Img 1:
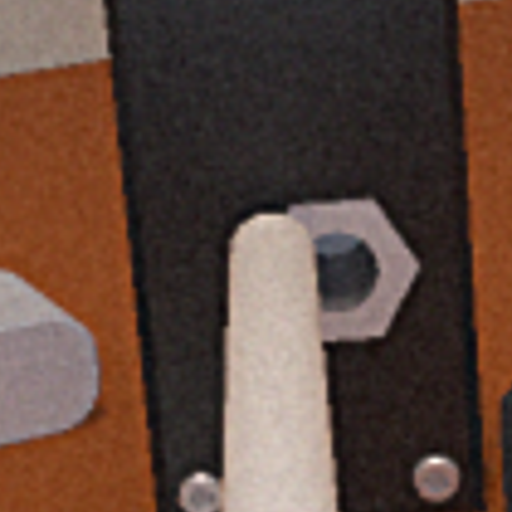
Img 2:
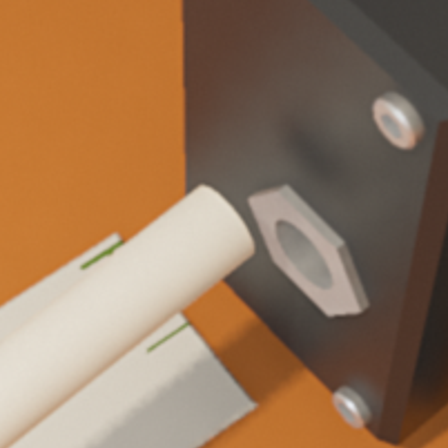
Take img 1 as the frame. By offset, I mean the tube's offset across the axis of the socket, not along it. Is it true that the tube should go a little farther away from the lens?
Yes
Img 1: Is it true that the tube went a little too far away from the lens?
No
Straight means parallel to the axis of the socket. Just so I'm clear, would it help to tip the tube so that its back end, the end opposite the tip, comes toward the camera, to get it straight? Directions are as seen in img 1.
Yes
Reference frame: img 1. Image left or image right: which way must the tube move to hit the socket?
Image right
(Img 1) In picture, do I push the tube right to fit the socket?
Yes
